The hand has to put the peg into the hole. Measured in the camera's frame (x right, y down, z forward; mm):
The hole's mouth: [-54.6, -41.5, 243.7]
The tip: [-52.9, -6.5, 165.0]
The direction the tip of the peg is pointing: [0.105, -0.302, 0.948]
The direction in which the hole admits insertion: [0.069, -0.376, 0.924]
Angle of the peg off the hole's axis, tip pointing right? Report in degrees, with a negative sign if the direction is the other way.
+2
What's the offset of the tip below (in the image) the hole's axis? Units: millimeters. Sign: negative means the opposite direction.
+3
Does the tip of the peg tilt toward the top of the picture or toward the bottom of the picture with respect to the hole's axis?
down
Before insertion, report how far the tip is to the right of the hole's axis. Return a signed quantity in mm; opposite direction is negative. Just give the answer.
+8
